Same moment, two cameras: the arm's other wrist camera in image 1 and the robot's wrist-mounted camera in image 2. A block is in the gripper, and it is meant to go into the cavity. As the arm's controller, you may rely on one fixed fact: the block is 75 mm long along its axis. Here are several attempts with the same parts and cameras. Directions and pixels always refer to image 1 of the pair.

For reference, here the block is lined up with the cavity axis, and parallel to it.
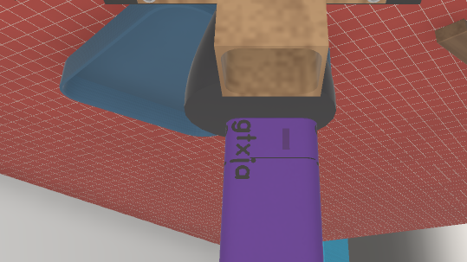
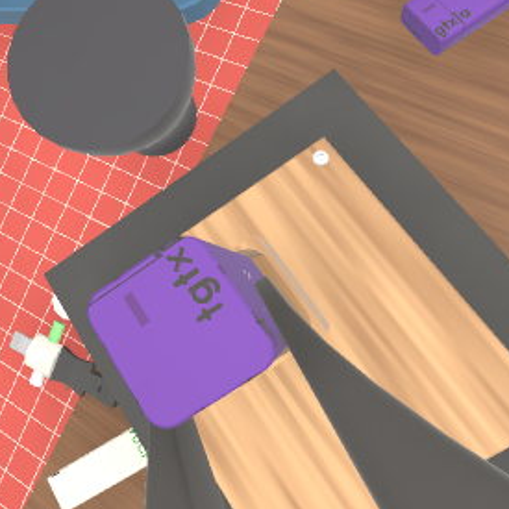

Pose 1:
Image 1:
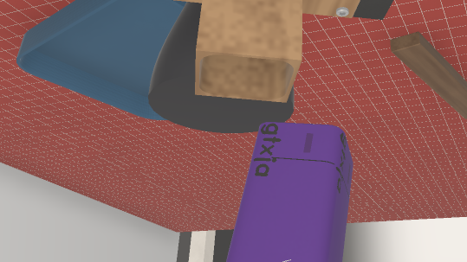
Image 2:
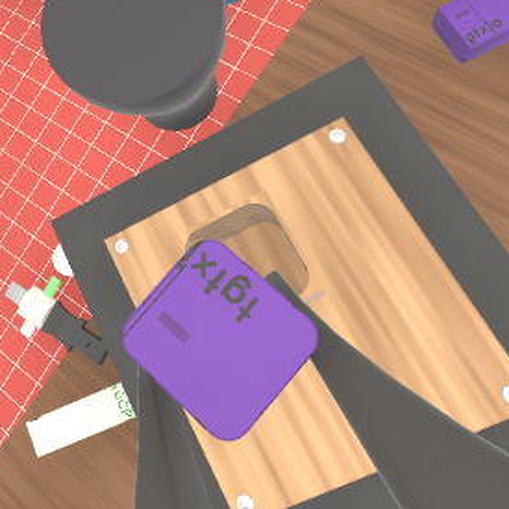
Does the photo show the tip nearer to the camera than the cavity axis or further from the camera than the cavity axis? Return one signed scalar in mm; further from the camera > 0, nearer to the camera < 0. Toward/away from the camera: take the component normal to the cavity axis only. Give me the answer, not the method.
-7.1
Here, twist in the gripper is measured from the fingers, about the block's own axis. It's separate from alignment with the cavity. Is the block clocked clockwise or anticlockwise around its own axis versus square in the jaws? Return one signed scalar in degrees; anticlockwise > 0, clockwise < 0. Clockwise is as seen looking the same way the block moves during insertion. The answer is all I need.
+14
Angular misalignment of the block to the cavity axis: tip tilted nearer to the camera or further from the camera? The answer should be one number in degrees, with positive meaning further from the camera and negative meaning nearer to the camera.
+8
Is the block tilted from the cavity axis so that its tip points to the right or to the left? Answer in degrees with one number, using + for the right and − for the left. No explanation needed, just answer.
+9
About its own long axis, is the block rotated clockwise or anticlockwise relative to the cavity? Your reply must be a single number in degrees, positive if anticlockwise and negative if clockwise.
+22
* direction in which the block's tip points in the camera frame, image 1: [0.20, -0.74, 0.65]

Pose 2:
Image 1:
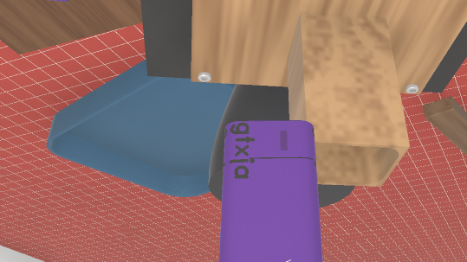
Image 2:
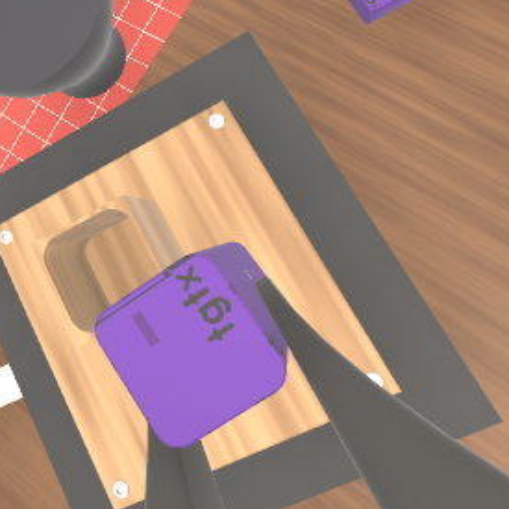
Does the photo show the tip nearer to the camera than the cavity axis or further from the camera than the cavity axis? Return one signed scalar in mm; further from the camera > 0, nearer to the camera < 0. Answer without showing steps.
-26.2
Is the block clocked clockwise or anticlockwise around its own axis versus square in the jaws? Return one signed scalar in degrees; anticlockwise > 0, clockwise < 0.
0
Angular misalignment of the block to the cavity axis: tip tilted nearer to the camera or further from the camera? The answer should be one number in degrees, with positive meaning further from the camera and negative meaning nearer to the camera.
0
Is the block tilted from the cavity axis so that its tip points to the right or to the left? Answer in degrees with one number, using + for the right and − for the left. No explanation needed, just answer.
0
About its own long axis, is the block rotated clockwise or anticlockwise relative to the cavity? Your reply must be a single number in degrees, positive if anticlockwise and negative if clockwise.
+7
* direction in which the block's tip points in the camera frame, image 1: [-0.01, -0.77, 0.64]

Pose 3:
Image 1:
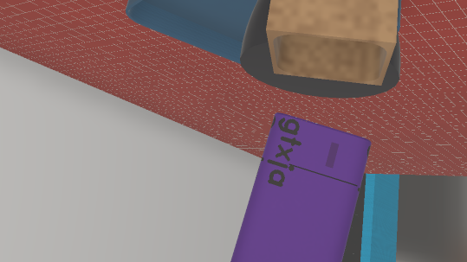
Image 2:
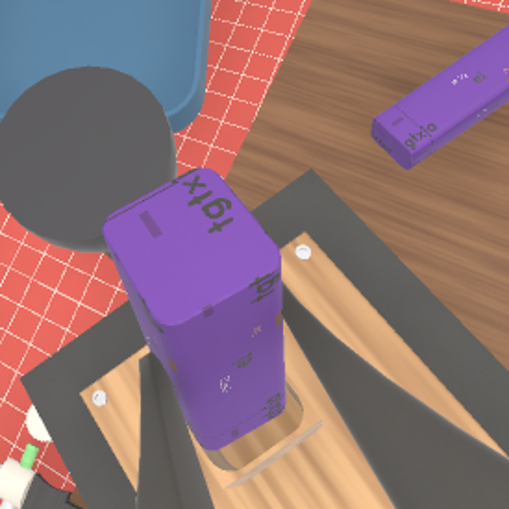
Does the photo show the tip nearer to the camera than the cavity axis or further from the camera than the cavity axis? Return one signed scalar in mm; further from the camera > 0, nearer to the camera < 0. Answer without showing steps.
+1.5
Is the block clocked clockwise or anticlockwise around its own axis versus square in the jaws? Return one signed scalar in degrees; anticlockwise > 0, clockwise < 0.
+3
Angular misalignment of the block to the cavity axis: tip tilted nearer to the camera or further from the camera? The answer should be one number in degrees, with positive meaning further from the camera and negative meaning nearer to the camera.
-9
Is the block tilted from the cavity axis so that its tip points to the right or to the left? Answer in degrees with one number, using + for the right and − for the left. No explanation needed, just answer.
+9
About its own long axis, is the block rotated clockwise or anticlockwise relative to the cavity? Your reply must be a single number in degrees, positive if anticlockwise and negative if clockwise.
-3
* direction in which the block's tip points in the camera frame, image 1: [0.29, -0.92, 0.26]

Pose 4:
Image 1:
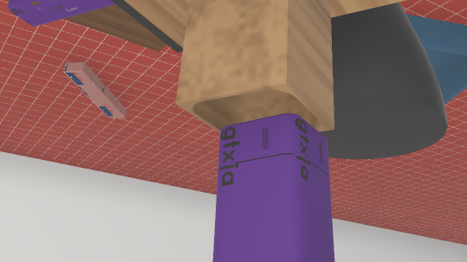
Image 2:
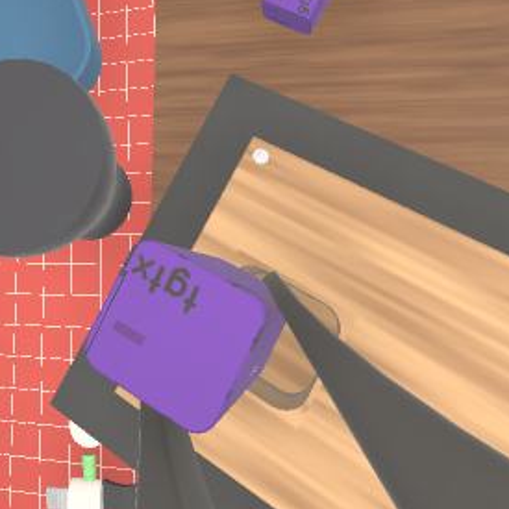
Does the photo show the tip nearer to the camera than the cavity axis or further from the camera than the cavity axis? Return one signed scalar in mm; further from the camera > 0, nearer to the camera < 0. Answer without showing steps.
+7.8
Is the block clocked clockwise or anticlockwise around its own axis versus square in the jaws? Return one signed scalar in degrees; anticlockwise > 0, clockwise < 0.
+28
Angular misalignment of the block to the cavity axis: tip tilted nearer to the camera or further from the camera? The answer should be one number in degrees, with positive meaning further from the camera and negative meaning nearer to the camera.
+1
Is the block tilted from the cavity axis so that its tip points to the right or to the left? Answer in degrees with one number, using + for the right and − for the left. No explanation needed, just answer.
-2
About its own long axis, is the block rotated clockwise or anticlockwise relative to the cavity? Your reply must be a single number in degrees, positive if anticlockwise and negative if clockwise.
+2
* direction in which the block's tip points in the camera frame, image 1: [0.00, -0.82, 0.57]

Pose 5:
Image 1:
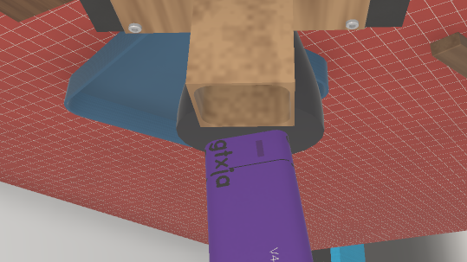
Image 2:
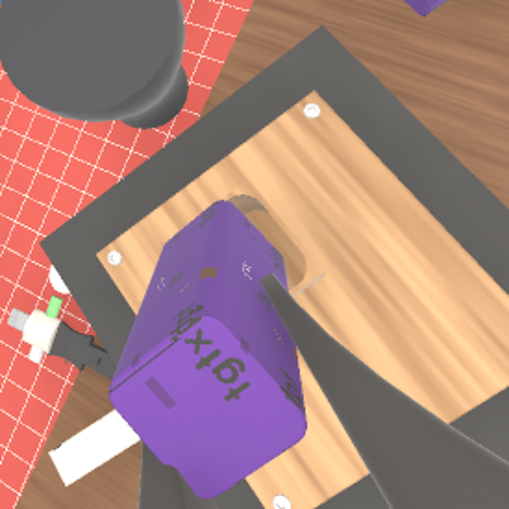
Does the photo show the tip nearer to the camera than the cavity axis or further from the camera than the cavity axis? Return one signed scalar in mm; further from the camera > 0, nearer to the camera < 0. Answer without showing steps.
+0.7
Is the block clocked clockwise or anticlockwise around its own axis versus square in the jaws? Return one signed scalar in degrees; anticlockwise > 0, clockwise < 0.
+6
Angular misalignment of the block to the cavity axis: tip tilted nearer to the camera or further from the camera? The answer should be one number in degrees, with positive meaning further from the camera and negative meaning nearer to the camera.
+19
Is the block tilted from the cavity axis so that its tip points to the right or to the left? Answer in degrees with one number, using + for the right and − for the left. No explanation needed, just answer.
-7
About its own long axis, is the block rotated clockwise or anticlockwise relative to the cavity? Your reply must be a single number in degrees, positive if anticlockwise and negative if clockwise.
+3
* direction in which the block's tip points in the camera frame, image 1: [-0.13, -0.59, 0.80]
